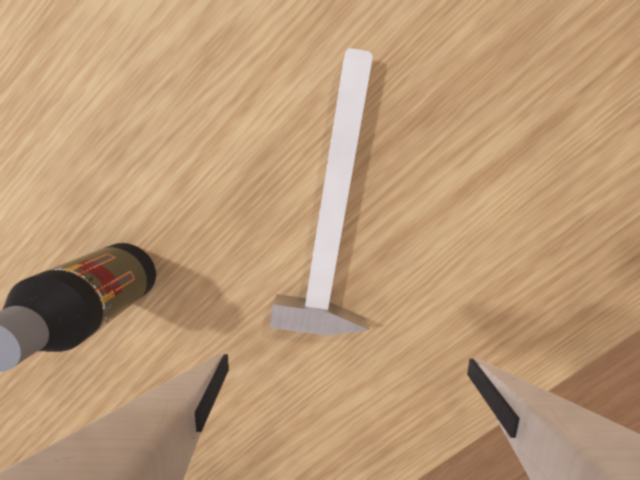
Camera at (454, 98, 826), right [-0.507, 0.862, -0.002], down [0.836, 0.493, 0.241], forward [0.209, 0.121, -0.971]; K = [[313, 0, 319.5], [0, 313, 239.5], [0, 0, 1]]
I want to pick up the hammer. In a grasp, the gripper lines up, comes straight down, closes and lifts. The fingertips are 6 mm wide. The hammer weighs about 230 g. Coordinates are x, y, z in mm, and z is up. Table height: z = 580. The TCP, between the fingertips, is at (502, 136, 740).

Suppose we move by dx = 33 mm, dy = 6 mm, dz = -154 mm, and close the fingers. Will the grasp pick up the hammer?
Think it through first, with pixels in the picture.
Open fingertips: (271, 278) and (363, 280)
Their height above the table: 6 mm
Way in: clear.
The fingers overlap it by 9 mm from their tips.
Width at the pads: 18 mm
Once gripped, the pads press on it about 5° from head-on.
Weight: about 230 g
Center of mass: (314, 300), 17 mm horizontally from the middle of where it's gripped
The pads can hold that.
Answer: Yes

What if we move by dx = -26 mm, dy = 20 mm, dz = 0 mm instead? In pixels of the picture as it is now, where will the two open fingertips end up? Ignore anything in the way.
(325, 324) and (571, 329)
